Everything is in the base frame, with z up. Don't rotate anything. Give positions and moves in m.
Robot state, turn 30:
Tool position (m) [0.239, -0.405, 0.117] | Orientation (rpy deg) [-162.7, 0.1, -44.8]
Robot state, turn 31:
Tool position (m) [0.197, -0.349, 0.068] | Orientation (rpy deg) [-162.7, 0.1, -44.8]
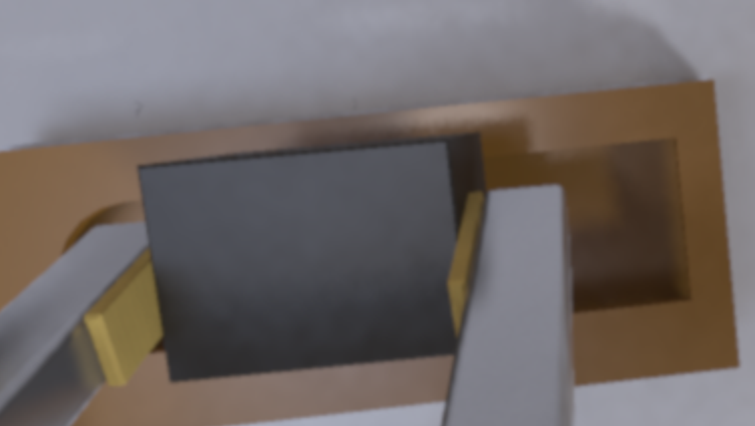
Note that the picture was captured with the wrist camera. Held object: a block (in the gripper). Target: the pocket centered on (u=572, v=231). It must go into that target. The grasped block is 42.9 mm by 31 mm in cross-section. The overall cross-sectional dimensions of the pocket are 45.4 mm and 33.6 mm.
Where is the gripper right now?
[0.197, -0.349, 0.068]
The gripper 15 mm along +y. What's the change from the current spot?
[0.000, 0.015, 0.000]
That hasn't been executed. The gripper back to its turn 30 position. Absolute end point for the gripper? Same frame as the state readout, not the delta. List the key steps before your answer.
Now at [0.197, -0.349, 0.068]
Move by [0.042, -0.056, 0.049]
x: 0.197 + 0.042 = 0.239
y: -0.349 - 0.056 = -0.405
z: 0.068 + 0.049 = 0.117
So: [0.239, -0.405, 0.117]
